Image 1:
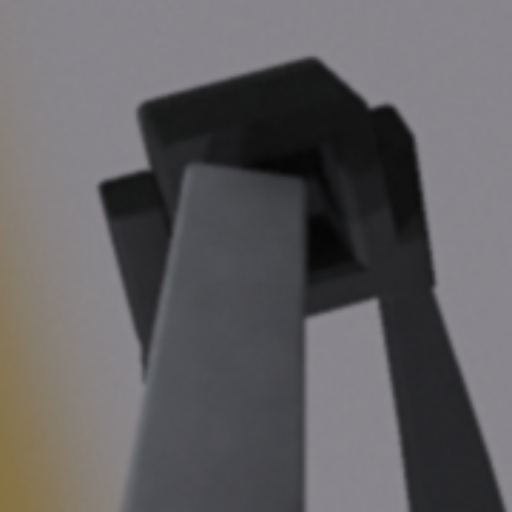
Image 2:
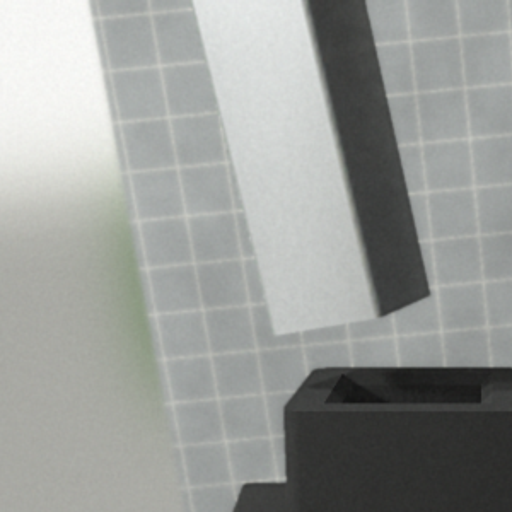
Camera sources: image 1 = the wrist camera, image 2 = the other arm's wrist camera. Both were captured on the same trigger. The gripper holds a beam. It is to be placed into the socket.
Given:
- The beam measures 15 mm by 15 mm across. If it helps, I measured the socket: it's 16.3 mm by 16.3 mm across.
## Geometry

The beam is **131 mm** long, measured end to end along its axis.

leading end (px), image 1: [239, 228]
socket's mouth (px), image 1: [286, 221]
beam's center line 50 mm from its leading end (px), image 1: [224, 377]
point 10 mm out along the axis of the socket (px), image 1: [302, 241]
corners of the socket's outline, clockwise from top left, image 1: [211, 177], [333, 144], [359, 262], [241, 295]
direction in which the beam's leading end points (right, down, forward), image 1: [-0.01, -0.44, 0.90]
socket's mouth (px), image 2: [413, 387]
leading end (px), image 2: [354, 314]
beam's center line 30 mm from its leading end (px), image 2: [294, 62]
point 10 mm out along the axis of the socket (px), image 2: [412, 303]
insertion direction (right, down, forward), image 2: [0.00, 0.98, 0.22]
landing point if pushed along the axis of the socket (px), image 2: [355, 382]
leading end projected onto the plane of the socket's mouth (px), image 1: [228, 211]

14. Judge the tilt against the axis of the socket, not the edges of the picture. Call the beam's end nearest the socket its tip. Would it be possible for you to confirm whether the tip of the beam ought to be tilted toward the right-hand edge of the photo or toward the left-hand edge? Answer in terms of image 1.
It ought to be tilted toward the left-hand edge.

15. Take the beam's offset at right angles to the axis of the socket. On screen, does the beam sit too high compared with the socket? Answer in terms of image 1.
Yes

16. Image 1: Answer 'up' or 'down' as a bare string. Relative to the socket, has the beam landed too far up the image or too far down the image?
up

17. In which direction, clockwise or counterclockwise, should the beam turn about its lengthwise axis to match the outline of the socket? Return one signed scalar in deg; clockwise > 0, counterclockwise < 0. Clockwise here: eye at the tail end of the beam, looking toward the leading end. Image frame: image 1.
-21

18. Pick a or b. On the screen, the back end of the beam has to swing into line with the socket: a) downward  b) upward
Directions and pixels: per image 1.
b
